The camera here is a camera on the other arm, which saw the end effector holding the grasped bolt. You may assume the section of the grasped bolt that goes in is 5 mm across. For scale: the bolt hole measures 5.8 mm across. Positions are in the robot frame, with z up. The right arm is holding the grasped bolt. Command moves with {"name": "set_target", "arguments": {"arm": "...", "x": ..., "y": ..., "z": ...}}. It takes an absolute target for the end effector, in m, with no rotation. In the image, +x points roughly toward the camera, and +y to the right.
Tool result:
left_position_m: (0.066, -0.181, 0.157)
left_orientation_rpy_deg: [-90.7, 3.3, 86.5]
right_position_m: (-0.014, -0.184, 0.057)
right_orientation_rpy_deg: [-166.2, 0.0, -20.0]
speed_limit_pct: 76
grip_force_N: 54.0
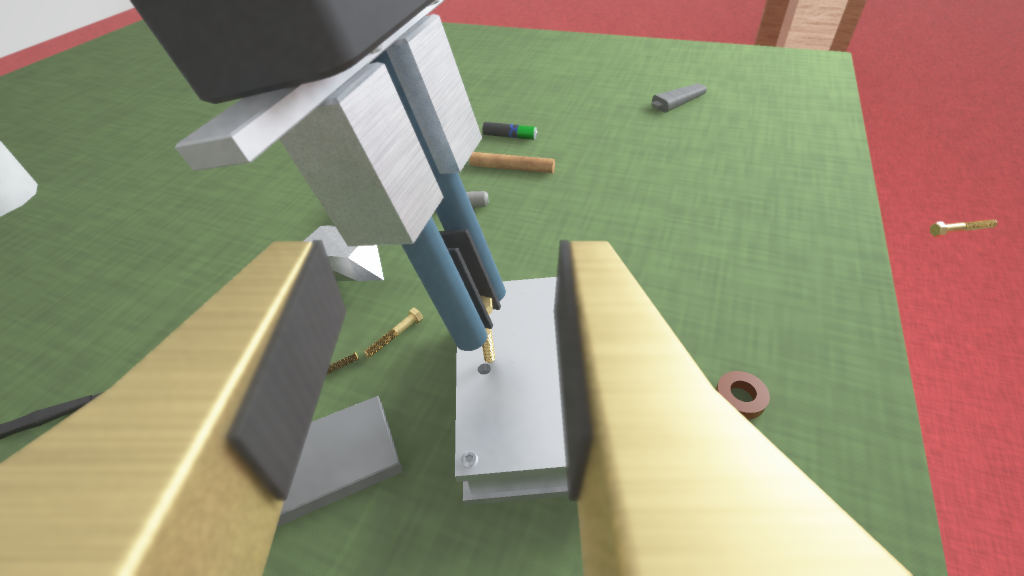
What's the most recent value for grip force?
54.0 N

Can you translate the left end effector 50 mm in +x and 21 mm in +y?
{"name": "set_target", "arguments": {"arm": "left", "x": 0.116, "y": -0.160, "z": 0.157}}
